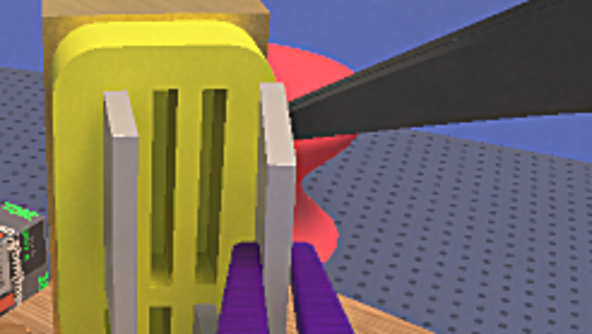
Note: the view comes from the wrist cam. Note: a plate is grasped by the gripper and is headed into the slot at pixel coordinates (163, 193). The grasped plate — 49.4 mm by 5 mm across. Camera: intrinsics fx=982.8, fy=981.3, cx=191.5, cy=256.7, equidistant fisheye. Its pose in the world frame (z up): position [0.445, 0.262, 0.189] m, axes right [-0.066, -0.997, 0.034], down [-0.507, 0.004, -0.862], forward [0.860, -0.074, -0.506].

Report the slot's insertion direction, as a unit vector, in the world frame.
[1.00, 0.08, 0.00]

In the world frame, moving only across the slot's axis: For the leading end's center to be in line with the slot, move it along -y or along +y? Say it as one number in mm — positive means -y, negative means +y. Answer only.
-22.1

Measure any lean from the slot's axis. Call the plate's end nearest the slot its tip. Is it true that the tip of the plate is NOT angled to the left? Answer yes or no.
yes

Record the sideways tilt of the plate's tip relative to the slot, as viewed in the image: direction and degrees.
Right, 10°

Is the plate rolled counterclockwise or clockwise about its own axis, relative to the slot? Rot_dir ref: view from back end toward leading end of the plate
counterclockwise

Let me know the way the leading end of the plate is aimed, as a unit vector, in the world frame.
[1.00, -0.09, 0.01]
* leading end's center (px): (267, 188)
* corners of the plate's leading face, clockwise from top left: (259, 82), (283, 83), (274, 283), (252, 282)
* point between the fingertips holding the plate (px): (272, 249)
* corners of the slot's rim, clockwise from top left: (153, 89), (178, 89), (172, 286), (149, 287)
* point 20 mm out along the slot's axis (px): (175, 236)
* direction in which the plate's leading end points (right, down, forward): [0.03, -0.52, 0.86]
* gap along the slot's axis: 7.1 mm
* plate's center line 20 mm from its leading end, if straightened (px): (288, 232)
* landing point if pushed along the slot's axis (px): (260, 174)
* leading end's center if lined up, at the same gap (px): (167, 208)
